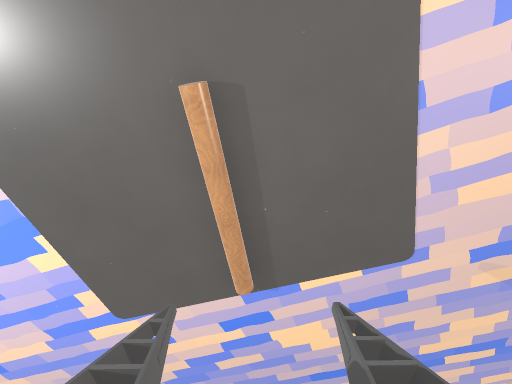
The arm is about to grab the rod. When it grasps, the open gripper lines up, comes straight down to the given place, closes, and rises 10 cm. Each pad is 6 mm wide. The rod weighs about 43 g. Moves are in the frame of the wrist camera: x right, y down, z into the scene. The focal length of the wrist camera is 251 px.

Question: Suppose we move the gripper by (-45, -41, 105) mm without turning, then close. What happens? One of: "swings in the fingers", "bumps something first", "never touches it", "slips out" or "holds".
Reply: holds

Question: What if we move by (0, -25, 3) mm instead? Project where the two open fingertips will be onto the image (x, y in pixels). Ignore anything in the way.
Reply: (177, 257) and (330, 256)

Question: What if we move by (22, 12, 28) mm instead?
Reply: (224, 307) and (353, 305)

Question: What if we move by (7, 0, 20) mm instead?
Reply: (197, 292) and (332, 290)

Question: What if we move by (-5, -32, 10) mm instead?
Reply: (172, 242) and (317, 240)

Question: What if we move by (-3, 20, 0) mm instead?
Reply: (169, 345) and (325, 343)

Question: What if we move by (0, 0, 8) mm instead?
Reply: (180, 300) and (327, 299)
